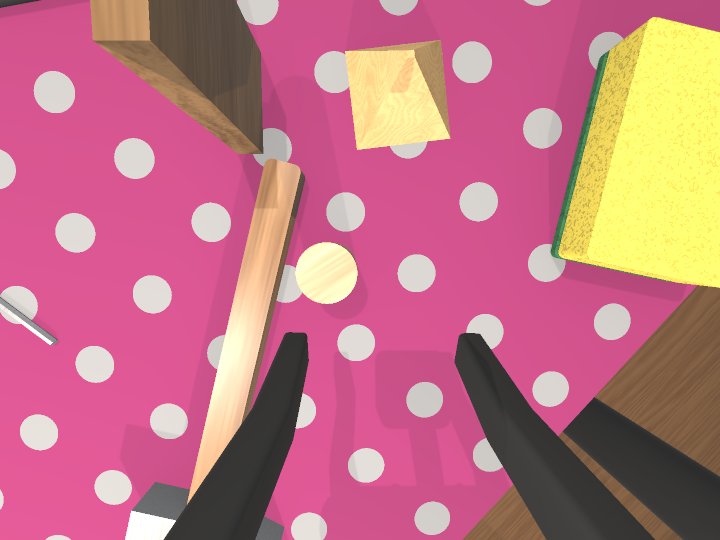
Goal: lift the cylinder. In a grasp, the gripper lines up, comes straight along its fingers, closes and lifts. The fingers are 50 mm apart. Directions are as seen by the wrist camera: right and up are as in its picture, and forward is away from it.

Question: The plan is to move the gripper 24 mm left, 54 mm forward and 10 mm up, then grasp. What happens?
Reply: A finger catches its edge, and pushes it aside.

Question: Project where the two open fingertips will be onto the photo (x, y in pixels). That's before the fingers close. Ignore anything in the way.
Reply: (277, 303) and (376, 304)

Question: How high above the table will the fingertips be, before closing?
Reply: 21 mm

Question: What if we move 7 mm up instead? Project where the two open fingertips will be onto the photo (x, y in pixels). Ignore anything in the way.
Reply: (308, 326) and (456, 327)

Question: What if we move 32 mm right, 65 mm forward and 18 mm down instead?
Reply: (387, 352) and (479, 353)

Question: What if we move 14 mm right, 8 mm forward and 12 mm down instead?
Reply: (350, 375) and (488, 375)

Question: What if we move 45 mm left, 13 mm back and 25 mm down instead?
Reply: (150, 443) and (319, 443)

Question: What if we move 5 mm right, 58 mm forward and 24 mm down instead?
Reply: (336, 367) and (433, 367)

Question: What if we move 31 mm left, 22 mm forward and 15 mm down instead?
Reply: (239, 373) and (363, 373)

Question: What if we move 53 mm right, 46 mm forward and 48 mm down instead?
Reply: (435, 425) and (538, 425)

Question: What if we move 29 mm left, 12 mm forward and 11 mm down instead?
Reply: (236, 370) and (370, 370)
